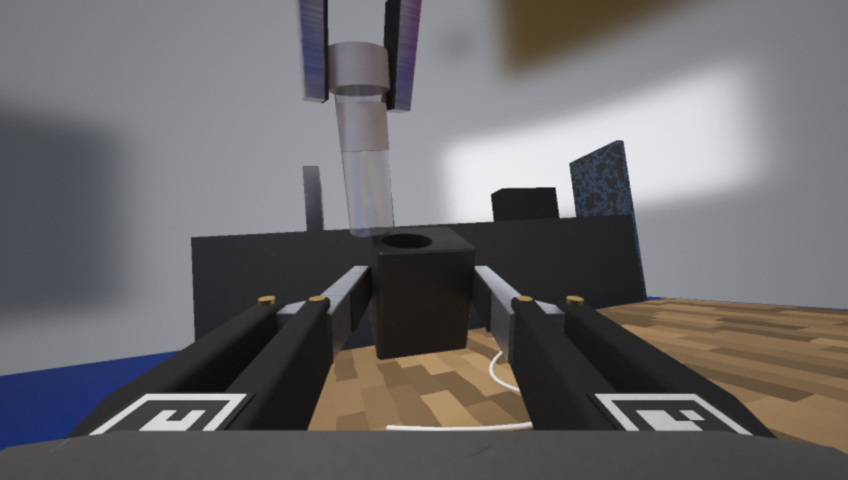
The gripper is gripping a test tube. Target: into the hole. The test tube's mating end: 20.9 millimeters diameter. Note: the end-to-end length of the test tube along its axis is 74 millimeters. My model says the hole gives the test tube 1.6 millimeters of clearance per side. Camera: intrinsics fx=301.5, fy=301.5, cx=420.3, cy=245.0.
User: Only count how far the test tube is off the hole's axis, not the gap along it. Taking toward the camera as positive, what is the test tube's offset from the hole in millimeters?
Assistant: -3 mm
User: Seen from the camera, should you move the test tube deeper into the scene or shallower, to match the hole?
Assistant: Shallower
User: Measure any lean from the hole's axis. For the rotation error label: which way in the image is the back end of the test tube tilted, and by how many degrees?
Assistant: Left, 5°
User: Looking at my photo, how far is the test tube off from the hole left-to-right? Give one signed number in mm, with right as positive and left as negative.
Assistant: -16 mm
